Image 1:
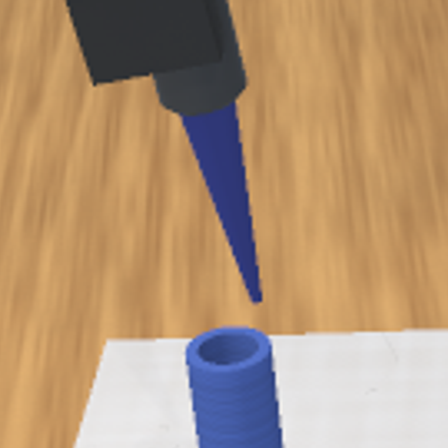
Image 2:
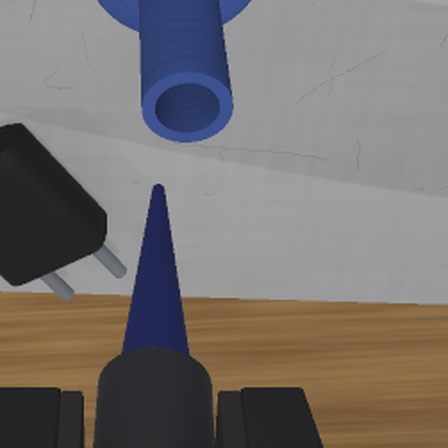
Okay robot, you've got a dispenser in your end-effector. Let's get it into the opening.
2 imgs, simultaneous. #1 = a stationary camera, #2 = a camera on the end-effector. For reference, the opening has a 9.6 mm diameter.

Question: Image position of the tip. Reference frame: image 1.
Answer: (256, 300)
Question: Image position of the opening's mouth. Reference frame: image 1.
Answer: (228, 348)
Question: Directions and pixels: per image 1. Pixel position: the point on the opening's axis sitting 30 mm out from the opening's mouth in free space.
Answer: (205, 175)
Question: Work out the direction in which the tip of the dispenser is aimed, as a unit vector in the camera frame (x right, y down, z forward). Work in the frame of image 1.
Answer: [0.19, 0.77, 0.62]
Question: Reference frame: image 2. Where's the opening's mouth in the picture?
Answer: (187, 108)
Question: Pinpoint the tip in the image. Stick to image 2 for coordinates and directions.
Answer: (158, 188)
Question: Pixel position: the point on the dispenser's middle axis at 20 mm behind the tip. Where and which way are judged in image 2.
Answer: (156, 288)
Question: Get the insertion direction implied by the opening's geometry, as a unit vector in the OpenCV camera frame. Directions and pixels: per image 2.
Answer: [0.00, -0.61, 0.79]
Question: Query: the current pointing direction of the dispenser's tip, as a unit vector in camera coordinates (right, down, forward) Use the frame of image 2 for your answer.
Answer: [0.04, -0.52, 0.85]
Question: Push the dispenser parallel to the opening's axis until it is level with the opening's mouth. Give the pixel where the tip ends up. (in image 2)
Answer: (156, 138)
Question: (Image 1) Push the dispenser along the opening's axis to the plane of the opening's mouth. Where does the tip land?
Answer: (264, 361)
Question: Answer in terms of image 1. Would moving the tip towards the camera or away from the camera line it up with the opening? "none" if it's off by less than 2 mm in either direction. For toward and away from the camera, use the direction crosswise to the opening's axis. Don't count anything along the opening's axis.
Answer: Away
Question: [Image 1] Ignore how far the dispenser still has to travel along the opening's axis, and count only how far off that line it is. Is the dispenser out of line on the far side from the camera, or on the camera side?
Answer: On the camera side, 5.2 mm.
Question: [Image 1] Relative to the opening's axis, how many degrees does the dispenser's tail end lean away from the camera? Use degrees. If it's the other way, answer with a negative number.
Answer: -2
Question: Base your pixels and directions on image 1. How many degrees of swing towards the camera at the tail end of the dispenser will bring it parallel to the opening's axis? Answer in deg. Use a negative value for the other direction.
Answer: -2
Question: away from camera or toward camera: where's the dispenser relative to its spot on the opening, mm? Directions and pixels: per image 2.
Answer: away from camera, 5.5 mm
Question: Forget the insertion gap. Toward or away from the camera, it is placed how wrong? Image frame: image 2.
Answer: Too far away from the camera
